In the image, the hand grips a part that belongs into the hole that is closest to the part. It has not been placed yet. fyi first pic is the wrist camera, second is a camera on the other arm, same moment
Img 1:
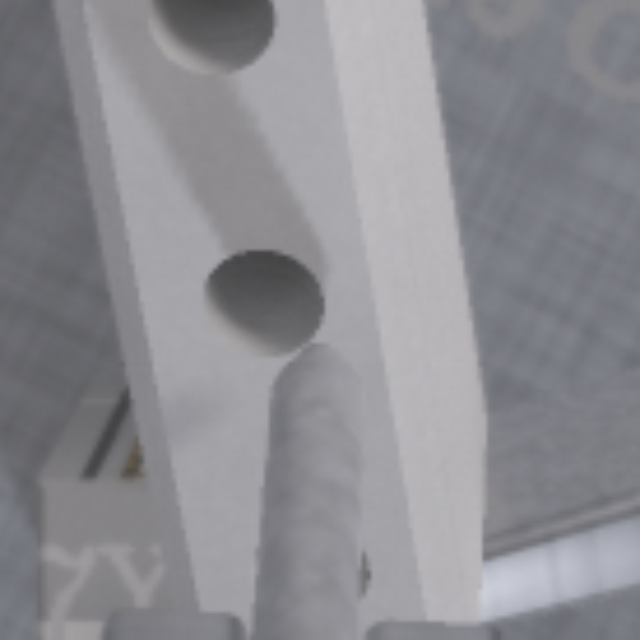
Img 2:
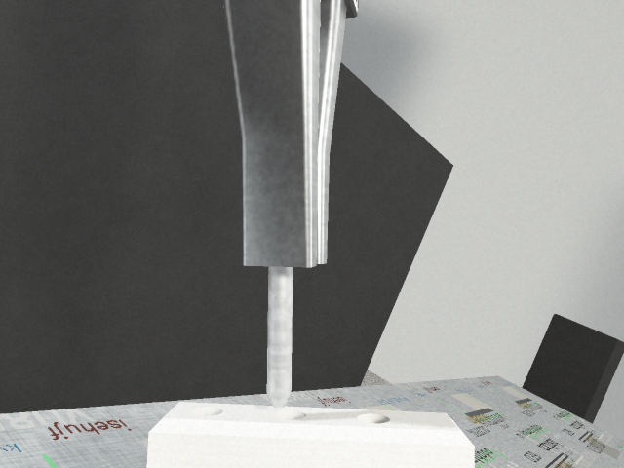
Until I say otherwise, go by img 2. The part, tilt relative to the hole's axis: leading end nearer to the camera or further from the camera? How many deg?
further, 3 deg

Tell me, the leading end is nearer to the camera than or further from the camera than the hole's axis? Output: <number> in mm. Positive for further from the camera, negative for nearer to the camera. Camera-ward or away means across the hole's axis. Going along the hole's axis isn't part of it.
-2.8

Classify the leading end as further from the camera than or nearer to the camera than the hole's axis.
nearer

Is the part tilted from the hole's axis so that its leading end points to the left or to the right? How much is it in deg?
right, 2 deg
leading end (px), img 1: x=319, y=361
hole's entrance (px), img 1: x=262, y=304
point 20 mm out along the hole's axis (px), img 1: x=217, y=558
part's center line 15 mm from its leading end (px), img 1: x=309, y=560
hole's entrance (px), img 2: x=290, y=415
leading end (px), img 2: x=278, y=406
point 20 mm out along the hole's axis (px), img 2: x=294, y=314
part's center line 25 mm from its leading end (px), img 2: x=280, y=278
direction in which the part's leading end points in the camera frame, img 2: [-0.01, 1.00, 0.00]
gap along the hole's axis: 2.4 mm
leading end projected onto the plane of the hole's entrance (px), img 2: x=278, y=418
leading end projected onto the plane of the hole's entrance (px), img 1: x=323, y=334
